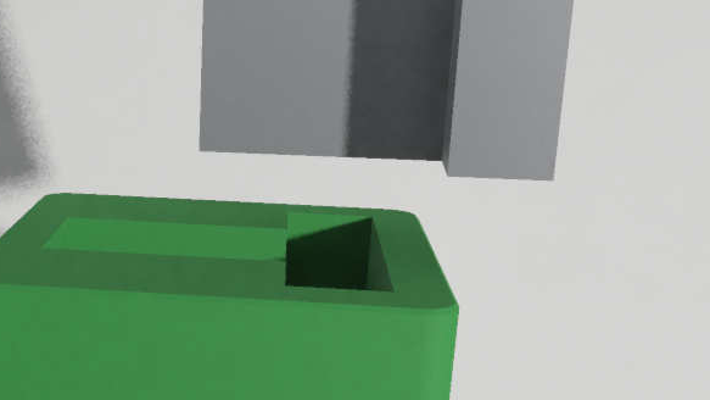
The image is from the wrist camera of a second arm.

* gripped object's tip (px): [366, 147]
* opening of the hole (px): [216, 240]
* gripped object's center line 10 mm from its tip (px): [373, 38]
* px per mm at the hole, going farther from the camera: 2.5
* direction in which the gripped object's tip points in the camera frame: [-0.02, 0.96, 0.29]
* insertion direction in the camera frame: [-0.03, 0.95, 0.30]
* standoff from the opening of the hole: 8.3 mm
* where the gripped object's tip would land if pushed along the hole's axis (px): [359, 234]
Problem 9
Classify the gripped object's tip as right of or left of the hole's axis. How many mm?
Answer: right, 13.3 mm
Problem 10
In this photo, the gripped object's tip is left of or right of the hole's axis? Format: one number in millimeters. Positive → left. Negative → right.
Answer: -13.3
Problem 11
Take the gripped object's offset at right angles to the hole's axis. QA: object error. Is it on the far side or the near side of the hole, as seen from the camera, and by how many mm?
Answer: Far side, 6.0 mm
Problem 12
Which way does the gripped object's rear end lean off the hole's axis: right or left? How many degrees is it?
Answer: left, 0.8°
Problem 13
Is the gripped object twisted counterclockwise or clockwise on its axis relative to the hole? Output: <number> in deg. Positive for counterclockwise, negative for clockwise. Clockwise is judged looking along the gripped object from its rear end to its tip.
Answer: -3.2
